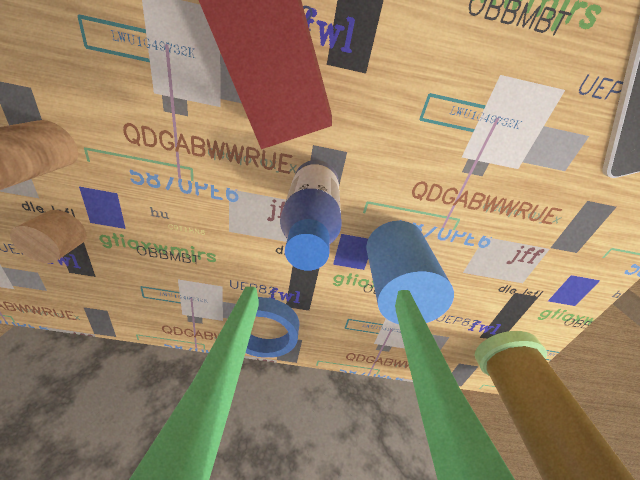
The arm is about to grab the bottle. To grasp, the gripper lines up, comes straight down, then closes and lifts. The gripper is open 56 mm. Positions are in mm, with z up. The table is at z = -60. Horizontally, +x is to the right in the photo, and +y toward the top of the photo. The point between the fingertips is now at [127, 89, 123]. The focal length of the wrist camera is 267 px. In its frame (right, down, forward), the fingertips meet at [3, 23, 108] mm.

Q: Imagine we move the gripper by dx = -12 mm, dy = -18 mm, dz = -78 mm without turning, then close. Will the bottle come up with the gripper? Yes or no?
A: Yes
